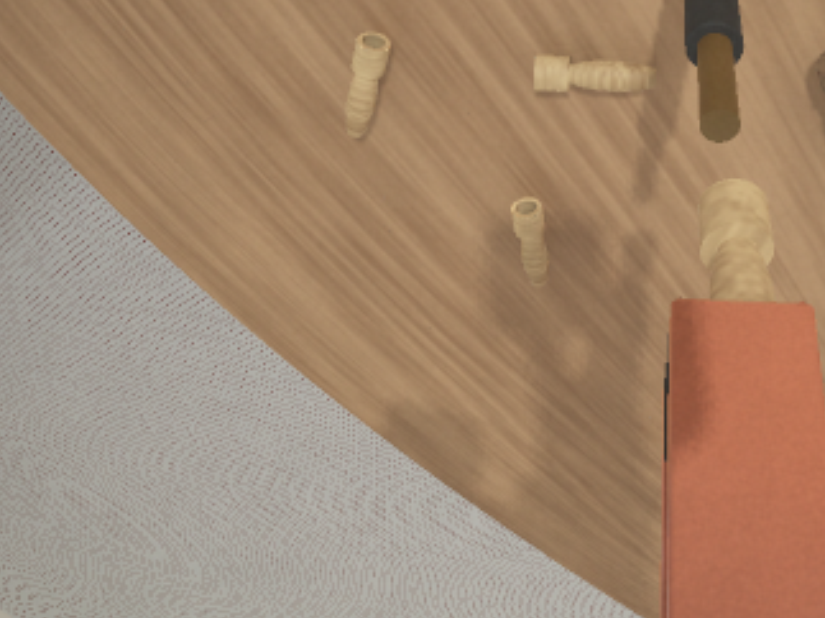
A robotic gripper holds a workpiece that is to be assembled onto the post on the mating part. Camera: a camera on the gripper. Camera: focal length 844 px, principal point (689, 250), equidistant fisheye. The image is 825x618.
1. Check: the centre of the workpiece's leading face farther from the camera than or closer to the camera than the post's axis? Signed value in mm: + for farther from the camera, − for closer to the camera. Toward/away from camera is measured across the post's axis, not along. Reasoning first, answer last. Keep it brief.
Leading end at (732, 205), post at (720, 126)
Gap along the axis ≈ 17.4 mm
Pushed straight on, it lands at (728, 145)
Its miss has a component of 19.8 px farther from the camera
Scale that way ≈ 4.31 px/mm
Offset = 19.8 / 4.31 = 4.6 mm
=> 4.6
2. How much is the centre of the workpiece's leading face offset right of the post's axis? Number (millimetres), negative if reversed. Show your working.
Leading end at (732, 205), post at (720, 126)
Gap along the axis ≈ 17.4 mm
Pushed straight on, it lands at (728, 145)
Its miss has a component of 6.6 px right
Scale that way ≈ 5.34 px/mm
Offset = 6.6 / 5.34 = 1.2 mm
=> 1.2
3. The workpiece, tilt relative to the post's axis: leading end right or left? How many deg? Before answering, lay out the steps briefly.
Leading end at (732, 205)
20 mm back along its center line: (741, 288)
If it were straight, that would be at (738, 288)
The difference has a component of 2.3 px right
At about 6.4 px/mm, that's 2.3 / 6.4 = 0.4 mm
Its rear end leans asin(0.4 / 20) = 1° that way, so its leading end points left
=> Left, 1°
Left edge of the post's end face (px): (699, 127)
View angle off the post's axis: 35°
